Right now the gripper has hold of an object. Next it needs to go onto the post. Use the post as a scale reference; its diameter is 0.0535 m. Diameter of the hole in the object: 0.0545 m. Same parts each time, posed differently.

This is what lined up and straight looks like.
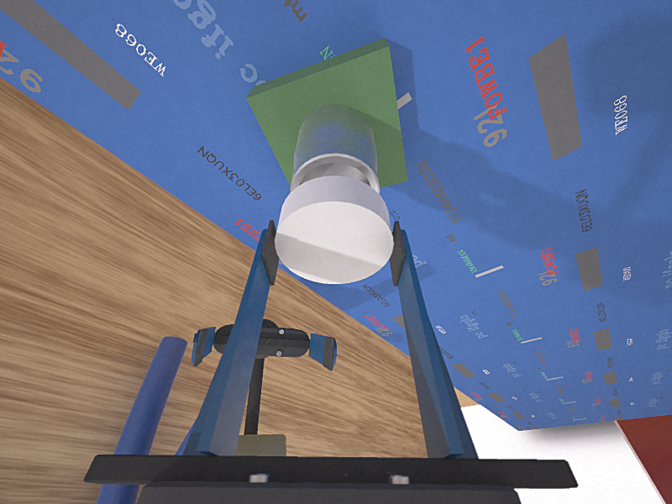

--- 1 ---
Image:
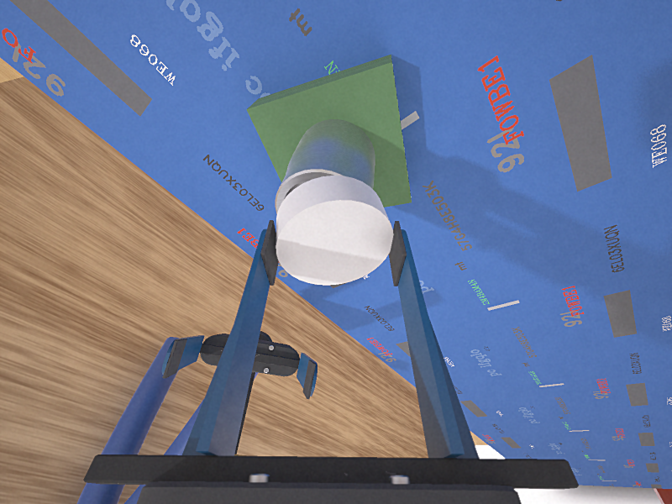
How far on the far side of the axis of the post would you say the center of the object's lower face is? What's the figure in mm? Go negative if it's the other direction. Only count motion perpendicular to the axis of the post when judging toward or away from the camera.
-2
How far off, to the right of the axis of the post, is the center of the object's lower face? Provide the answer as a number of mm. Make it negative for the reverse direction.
6
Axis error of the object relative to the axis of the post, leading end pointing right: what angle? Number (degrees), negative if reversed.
-15.4
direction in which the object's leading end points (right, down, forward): [-0.14, -0.71, 0.69]

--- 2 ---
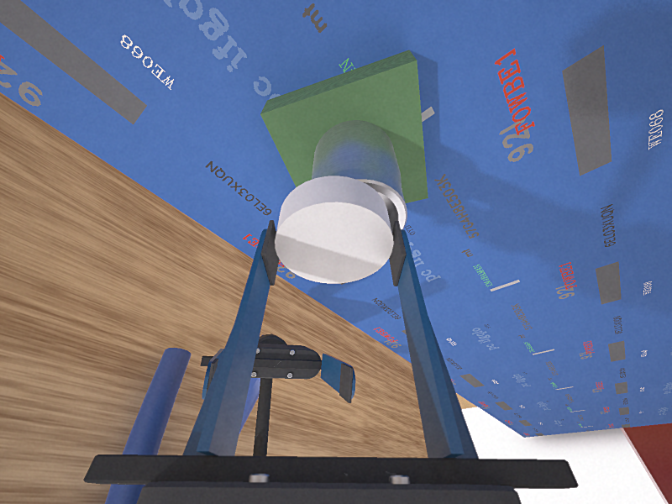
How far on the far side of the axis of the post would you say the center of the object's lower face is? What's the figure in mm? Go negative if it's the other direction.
-3
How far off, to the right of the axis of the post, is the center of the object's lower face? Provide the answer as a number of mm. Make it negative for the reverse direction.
-13
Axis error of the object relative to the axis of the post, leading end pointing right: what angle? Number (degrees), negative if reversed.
-1.1
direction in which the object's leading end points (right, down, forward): [-0.01, -0.74, 0.67]
